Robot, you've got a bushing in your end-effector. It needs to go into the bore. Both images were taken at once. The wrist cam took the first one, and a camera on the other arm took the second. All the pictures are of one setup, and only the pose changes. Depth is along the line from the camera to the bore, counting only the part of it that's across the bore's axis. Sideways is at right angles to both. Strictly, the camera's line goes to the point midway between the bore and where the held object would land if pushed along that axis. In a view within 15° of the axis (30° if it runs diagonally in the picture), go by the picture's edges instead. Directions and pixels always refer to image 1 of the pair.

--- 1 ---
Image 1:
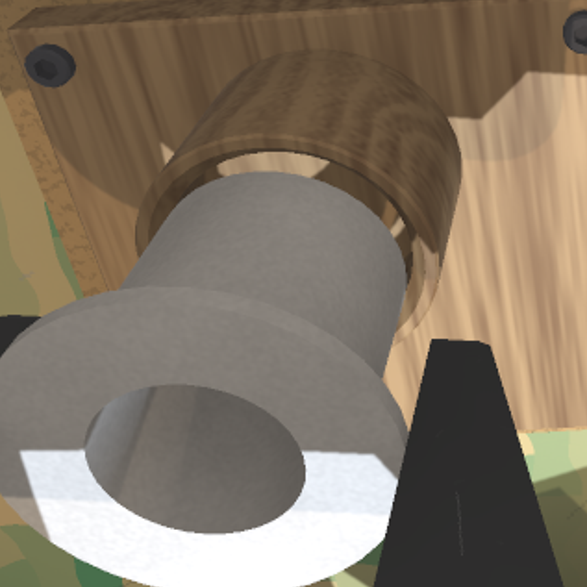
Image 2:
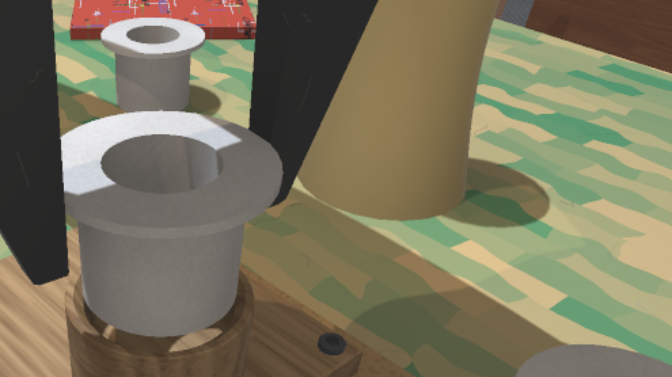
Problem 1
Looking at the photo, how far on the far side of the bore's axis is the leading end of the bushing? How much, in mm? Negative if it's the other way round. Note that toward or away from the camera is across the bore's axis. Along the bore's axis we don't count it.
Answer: 0
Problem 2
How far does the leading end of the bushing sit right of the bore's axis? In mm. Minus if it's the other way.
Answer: 0
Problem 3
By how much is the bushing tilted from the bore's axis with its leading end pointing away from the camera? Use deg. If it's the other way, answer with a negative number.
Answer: 0
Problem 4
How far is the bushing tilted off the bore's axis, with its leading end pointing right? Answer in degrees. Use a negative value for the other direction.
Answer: 0
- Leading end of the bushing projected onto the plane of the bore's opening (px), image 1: [288, 261]
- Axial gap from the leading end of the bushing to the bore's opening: 2 mm

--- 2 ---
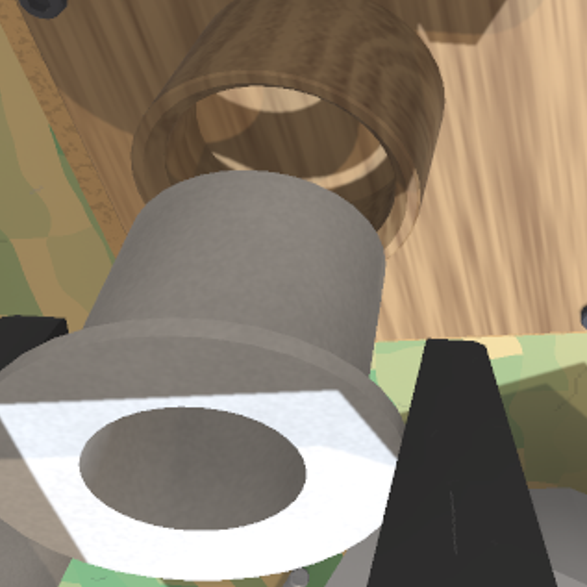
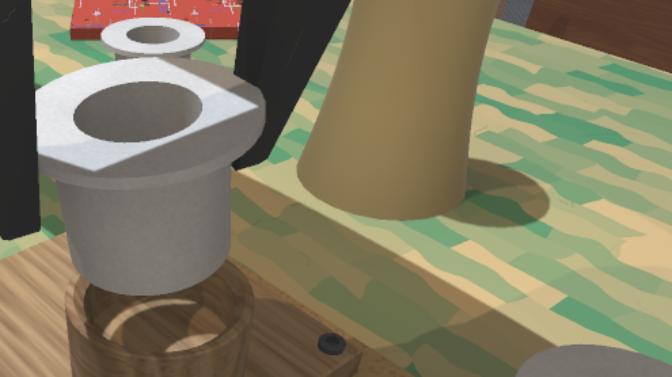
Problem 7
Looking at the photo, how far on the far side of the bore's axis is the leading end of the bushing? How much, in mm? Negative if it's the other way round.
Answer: 1
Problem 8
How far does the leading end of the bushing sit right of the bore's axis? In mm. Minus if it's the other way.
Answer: 2
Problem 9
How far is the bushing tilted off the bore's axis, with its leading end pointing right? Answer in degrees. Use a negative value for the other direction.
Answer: -5
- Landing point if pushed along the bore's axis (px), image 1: [287, 197]
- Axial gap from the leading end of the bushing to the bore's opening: 12 mm

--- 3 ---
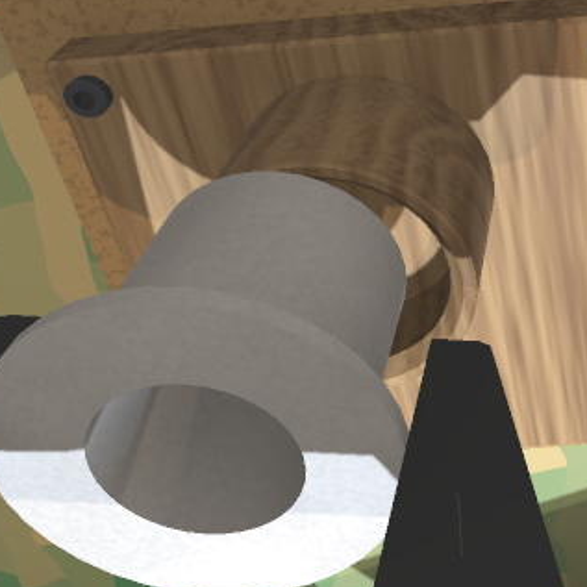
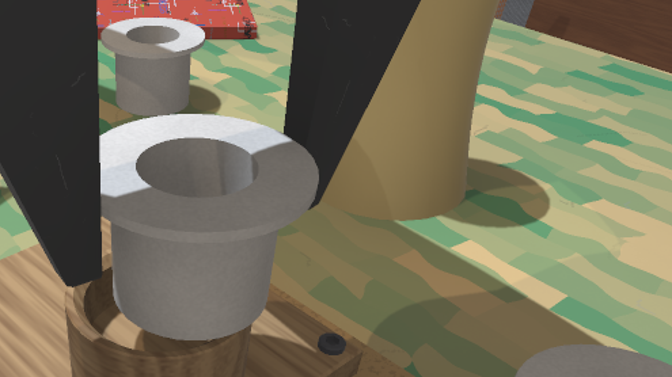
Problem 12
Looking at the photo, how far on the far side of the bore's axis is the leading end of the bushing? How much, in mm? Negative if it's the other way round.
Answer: -2
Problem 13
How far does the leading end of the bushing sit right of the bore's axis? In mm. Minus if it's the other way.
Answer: -6
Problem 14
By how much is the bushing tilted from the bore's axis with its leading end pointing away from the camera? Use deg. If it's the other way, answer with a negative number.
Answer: 0
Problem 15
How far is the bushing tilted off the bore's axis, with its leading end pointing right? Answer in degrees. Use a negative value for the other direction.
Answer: 0
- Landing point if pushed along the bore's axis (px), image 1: [287, 263]
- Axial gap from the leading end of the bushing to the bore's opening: 2 mm
